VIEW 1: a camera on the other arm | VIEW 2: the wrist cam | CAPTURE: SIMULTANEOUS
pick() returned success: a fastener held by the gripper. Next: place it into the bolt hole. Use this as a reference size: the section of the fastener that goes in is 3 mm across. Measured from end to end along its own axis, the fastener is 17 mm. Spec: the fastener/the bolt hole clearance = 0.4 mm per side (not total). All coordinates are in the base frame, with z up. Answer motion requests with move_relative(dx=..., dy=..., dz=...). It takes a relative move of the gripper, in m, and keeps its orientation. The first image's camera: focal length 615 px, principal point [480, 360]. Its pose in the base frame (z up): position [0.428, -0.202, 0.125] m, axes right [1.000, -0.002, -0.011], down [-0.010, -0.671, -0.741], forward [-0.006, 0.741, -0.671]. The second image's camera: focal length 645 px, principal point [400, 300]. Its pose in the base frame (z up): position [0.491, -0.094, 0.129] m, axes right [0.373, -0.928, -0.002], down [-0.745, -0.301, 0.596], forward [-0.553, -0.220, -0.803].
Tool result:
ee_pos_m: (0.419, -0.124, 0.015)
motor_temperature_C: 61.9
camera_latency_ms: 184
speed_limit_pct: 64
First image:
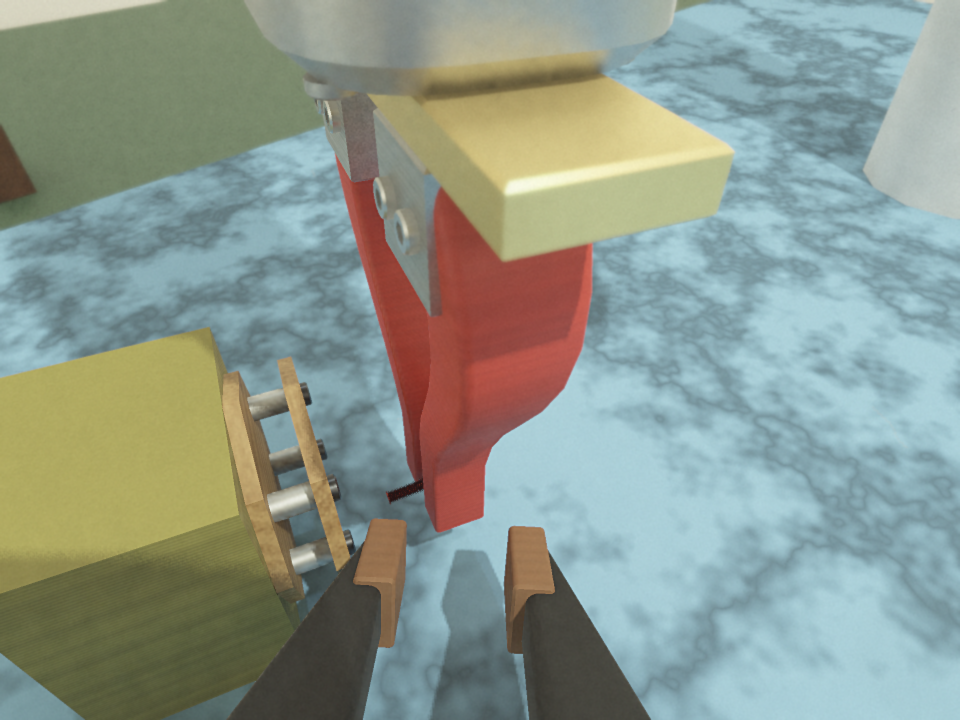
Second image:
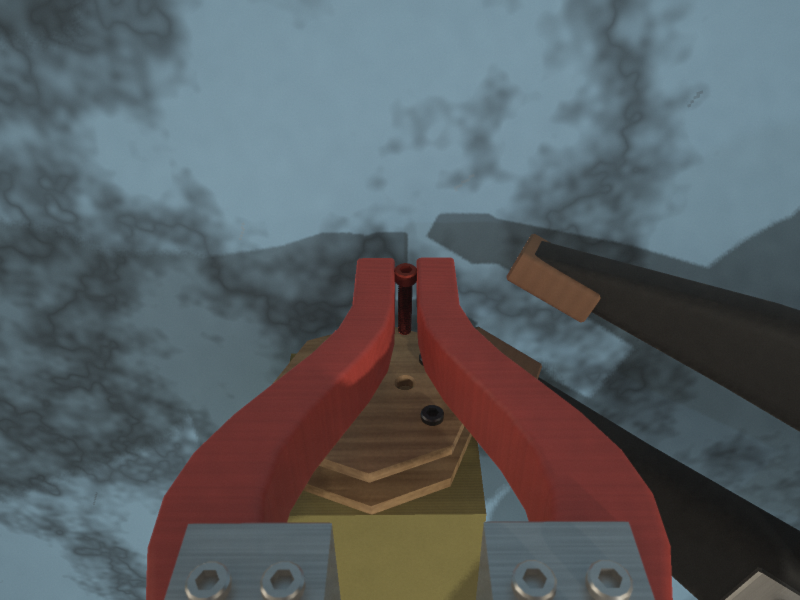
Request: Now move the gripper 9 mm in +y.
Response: move_relative(dx=0.000, dy=0.009, dz=0.000)
